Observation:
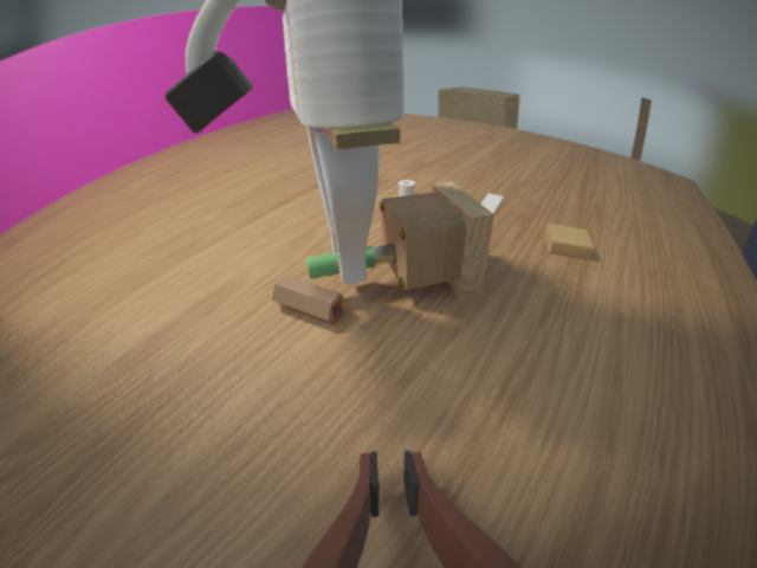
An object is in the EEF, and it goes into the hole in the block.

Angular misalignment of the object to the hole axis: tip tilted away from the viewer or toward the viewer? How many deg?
0.0°
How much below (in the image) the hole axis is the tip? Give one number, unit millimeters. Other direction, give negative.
0.0
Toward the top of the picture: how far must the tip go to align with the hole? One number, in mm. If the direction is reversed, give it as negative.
0.0
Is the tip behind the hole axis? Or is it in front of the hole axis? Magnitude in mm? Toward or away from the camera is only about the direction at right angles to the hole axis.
Unclear from this view: probably between 10.0 mm in front and 3.0 mm behind. A closer look or another angle would help.
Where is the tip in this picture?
[392, 252]
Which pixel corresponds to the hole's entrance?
[393, 252]
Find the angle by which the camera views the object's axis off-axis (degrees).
75.0°
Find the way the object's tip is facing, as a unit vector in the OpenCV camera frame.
[0.96, -0.19, 0.20]
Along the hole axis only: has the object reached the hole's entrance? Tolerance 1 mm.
yes
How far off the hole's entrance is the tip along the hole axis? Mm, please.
0.2 mm
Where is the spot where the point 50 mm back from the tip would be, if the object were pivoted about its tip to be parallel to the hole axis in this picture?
[313, 267]
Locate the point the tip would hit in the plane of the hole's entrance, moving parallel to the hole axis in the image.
[393, 252]
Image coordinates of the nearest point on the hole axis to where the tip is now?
[392, 252]
